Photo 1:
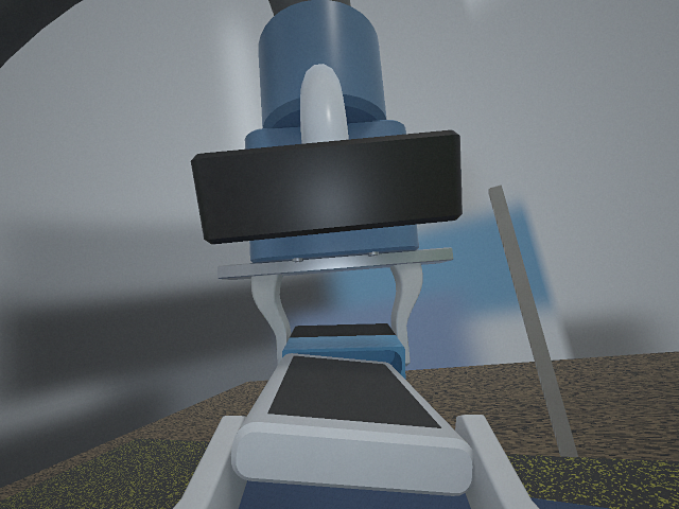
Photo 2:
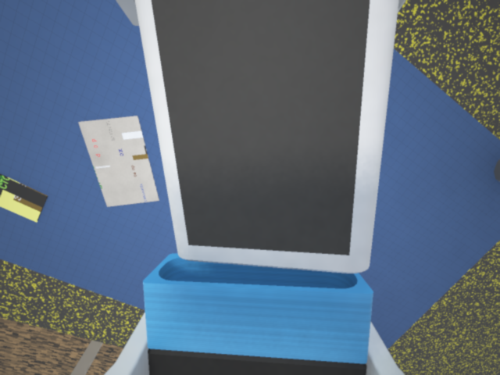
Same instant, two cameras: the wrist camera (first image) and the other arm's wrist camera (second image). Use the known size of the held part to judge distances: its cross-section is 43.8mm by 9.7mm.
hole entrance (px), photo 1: (344, 366)
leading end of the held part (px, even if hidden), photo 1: (337, 370)
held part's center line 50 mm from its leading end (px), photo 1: (349, 427)
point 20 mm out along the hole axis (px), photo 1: (345, 390)
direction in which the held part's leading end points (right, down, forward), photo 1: [-0.06, 0.13, 0.99]
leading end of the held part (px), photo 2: (266, 257)
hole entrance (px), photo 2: (255, 270)
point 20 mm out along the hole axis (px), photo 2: (255, 188)
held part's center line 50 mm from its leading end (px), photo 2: (256, 7)
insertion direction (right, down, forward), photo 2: [0.00, 0.99, 0.14]
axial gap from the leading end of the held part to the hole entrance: 3.5 mm
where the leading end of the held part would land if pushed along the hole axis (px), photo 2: (266, 270)
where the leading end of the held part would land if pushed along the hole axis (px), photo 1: (337, 366)
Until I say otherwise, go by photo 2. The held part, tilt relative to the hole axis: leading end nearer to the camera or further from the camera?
further
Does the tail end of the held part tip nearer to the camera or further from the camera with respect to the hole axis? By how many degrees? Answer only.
nearer, 9 degrees
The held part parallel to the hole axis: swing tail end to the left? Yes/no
no
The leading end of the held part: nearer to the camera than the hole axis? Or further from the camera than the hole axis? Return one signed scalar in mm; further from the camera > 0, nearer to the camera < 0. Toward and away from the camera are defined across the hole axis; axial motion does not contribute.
-0.2
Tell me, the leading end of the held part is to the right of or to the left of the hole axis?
right
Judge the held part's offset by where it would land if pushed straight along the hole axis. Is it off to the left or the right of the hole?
right
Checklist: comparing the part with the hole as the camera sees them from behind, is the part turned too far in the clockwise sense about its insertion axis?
Yes
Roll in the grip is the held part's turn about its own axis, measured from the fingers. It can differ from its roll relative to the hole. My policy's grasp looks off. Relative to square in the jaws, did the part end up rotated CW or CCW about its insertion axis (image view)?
CW
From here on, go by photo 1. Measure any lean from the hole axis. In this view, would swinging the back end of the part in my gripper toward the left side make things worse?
No
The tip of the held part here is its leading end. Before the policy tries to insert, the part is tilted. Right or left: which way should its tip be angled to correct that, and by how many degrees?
Right, 3 degrees
